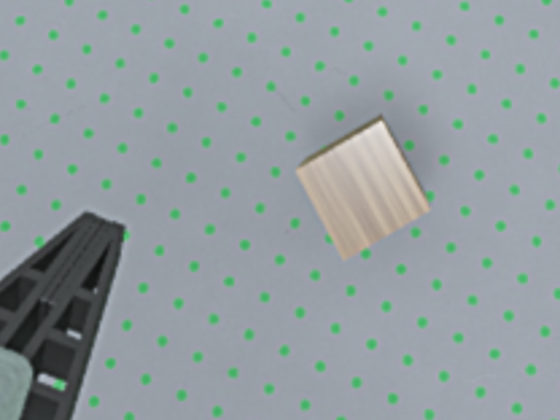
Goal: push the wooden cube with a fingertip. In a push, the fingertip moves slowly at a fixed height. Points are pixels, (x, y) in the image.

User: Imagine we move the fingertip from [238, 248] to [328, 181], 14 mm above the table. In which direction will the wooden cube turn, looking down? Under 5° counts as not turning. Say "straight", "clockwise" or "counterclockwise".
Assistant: clockwise

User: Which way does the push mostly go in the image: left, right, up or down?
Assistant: right
